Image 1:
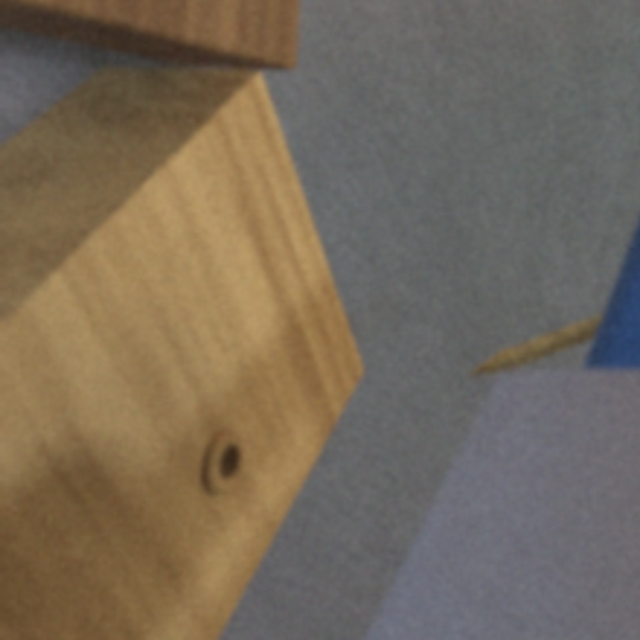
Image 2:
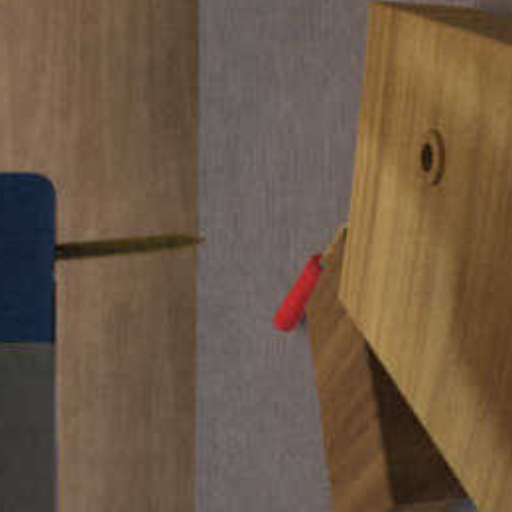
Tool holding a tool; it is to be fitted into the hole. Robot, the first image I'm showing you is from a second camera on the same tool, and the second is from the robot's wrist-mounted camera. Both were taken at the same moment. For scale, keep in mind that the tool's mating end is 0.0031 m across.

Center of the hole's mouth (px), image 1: (229,462)
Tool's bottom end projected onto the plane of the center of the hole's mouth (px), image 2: (409,238)
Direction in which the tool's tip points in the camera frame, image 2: [0.96, -0.11, -0.25]
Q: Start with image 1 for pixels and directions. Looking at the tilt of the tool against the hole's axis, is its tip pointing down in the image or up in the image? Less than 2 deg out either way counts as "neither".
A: Down
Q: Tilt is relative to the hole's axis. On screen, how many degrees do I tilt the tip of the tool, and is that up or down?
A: 21°, up
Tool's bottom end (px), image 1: (471,373)
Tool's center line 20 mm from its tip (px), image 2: (88,249)
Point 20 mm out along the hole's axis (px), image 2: (310,155)
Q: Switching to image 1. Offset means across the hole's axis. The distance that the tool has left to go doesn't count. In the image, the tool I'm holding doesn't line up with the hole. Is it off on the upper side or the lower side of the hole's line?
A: upper
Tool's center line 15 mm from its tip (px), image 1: (576,334)
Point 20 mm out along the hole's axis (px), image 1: (374,459)
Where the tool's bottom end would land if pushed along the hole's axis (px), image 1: (204,375)
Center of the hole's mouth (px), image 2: (427,157)
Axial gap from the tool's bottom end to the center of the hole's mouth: 35.5 mm
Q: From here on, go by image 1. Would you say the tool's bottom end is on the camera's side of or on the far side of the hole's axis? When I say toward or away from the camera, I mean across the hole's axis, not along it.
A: Camera's side
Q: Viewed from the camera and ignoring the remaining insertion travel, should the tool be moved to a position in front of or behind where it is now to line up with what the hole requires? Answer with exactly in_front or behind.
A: behind
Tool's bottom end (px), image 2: (205,239)
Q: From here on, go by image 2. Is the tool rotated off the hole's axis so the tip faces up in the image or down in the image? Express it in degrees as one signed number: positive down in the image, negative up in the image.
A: -6
